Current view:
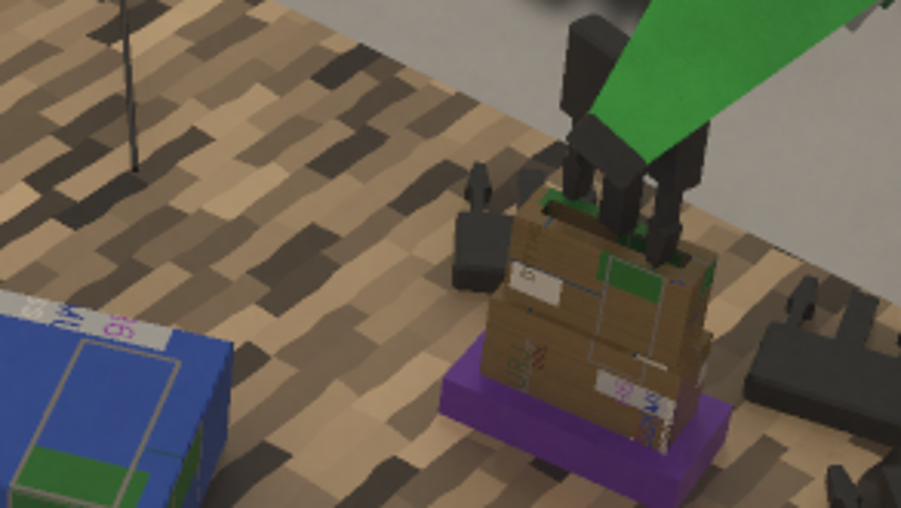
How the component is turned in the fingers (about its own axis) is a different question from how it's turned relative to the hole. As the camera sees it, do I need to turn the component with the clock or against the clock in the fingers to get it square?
against

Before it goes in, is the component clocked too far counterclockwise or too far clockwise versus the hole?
clockwise

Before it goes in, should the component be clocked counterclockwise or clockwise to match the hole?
counterclockwise

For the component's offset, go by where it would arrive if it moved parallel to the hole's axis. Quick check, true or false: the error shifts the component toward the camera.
False
